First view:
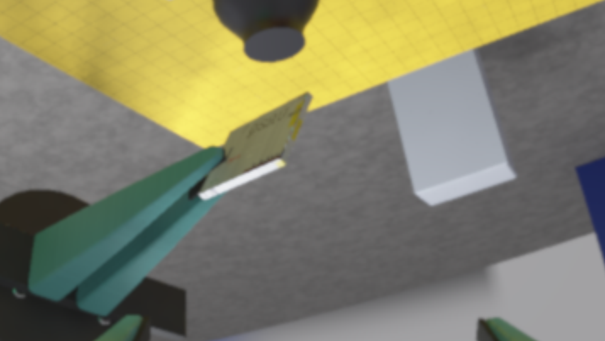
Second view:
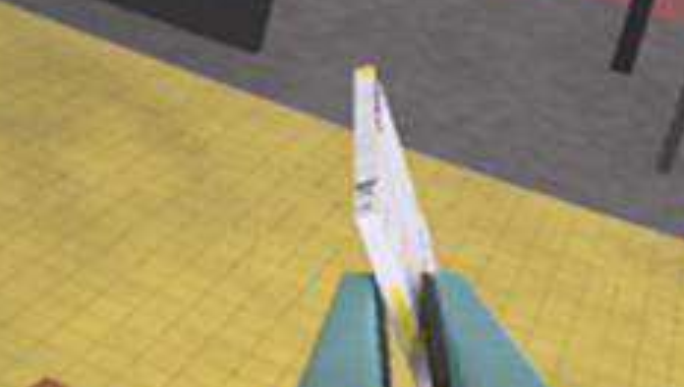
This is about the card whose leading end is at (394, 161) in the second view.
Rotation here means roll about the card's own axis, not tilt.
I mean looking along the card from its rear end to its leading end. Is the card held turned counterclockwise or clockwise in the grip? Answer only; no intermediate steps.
counterclockwise
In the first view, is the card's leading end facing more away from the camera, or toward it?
toward
